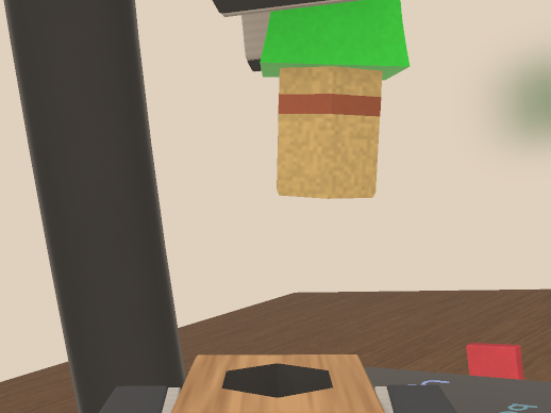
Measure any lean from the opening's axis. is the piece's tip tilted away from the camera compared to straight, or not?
yes
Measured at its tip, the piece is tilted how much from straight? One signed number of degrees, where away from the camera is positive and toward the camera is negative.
+3.0°
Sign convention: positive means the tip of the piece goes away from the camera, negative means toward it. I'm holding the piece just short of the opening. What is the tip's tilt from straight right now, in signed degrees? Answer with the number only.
3.0
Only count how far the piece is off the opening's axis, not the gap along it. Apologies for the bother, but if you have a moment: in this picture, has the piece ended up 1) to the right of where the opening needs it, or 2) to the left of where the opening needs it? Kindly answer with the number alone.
1
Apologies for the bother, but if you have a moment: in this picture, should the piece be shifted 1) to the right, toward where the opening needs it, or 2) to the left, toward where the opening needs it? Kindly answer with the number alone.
2
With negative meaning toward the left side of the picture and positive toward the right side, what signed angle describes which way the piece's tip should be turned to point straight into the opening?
+1.8°
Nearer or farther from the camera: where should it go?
nearer
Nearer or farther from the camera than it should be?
farther
